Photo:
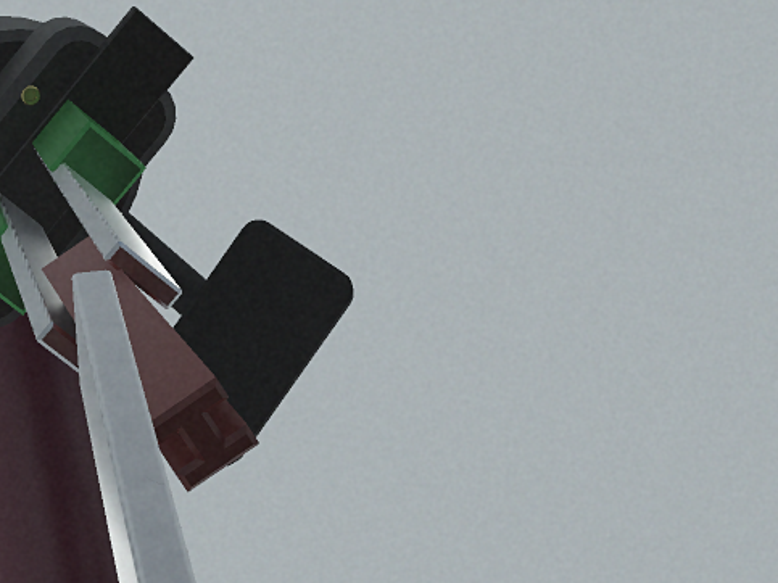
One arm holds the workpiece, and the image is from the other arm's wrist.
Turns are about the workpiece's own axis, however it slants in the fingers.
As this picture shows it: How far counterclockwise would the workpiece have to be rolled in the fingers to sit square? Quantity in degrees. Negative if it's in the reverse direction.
17
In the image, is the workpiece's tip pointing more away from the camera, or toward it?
Toward
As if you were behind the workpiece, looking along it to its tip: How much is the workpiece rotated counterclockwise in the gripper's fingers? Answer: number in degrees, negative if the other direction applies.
17
